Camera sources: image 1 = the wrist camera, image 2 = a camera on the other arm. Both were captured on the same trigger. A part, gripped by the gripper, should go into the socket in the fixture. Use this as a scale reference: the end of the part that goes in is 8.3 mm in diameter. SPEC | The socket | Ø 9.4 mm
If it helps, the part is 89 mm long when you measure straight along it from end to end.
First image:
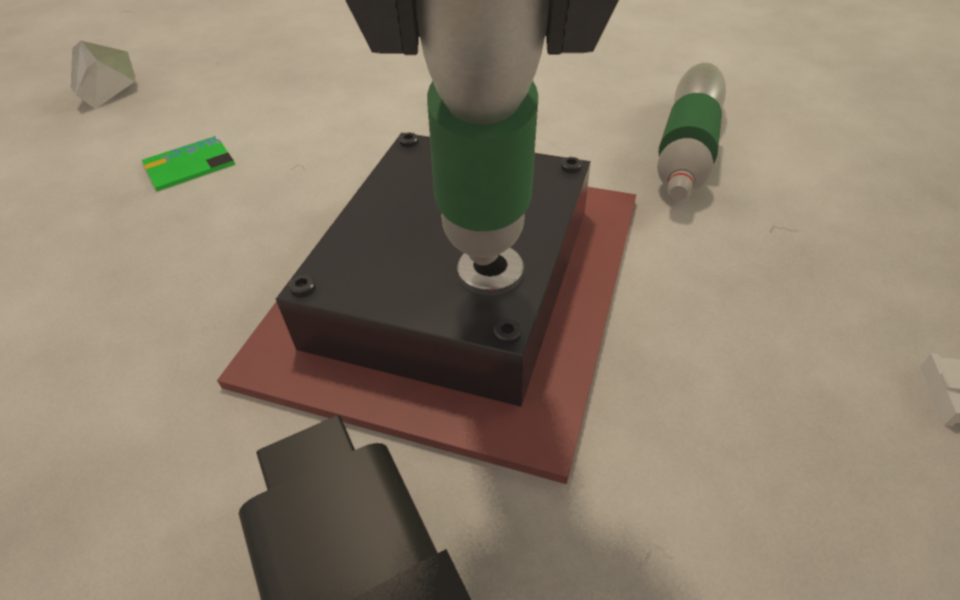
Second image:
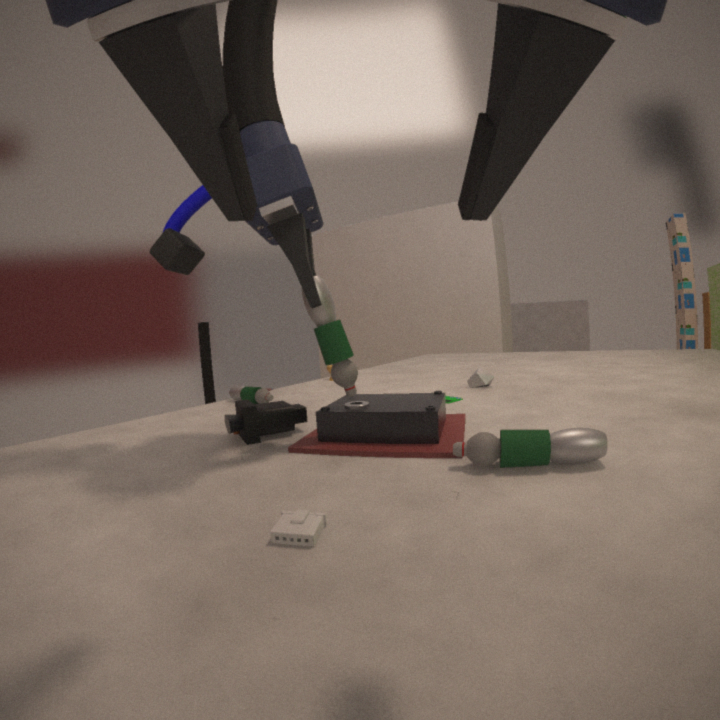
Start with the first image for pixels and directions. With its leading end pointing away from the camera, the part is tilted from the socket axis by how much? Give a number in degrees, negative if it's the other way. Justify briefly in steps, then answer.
If it were straight, the part would be seen about 48° from end-on
It's seen about 32° from end-on
Its rear end leans 48 - 32 = 16° closer to the camera, so its leading end points farther from the camera
Final answer: 16
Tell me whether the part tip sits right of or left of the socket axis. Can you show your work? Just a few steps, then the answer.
Leading end at (483, 255), socket at (490, 264)
Gap along the axis ≈ 5.9 mm
Pushed straight in, it lands at (483, 271)
Its miss has a component of 6.8 px left
Scale that way ≈ 3.71 px/mm
Offset = 6.8 / 3.71 = 1.8 mm
Final answer: left
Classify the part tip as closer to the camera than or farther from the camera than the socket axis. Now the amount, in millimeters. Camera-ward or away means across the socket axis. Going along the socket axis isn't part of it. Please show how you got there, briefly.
The first image: leading end at (483, 255), socket at (490, 264)
The second image: leading end at (352, 395), socket at (356, 403)
Let g be the gap along the axis, d the offset away from the first image's camera, and s the offset to the right in the first image
s ≈ -1.8 mm
In the first image it looks 2.5 mm out along the axis: 0.73 g + 0.69 d + 0.01 s = 2.5
In the second image it looks -2.6 mm across the axis (right is positive): 1.0 d + 0.01 s = -2.6
Solving: g = 5.9 mm, d = -2.6 mm
Final answer: 2.6 mm closer
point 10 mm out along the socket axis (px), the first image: (489, 236)
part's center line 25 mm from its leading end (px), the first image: (482, 196)
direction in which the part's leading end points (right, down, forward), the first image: [0.00, 0.46, 0.89]
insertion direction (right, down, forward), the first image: [0.03, 0.68, 0.73]
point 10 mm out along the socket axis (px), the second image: (355, 389)
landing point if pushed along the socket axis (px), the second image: (353, 403)
